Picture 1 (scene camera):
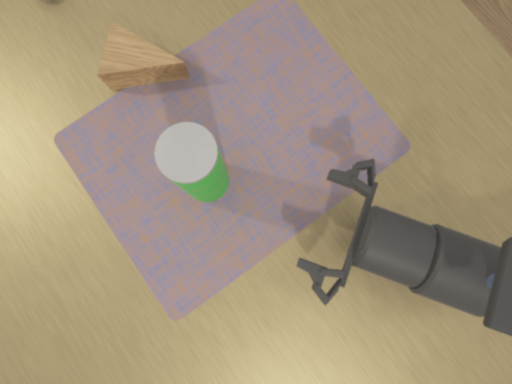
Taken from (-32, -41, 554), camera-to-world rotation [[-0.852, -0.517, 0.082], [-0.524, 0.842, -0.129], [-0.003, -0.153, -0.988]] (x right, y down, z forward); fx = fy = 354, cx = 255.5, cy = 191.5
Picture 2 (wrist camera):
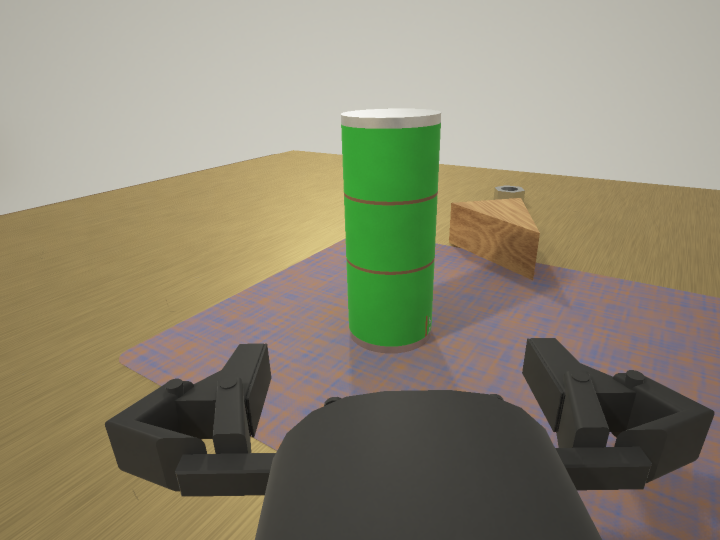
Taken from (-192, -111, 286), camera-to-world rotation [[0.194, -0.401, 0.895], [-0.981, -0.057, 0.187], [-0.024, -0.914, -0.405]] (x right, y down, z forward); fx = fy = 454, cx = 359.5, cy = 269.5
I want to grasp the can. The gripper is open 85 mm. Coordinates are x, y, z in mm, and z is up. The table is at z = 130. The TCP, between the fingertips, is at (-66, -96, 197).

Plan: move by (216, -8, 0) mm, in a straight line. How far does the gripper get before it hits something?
About 116 mm

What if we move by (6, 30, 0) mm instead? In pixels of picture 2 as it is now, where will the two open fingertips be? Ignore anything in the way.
(197, 343) and (434, 338)

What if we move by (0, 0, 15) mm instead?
(264, 321) and (530, 315)

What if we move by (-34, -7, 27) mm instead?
(231, 352) and (587, 345)
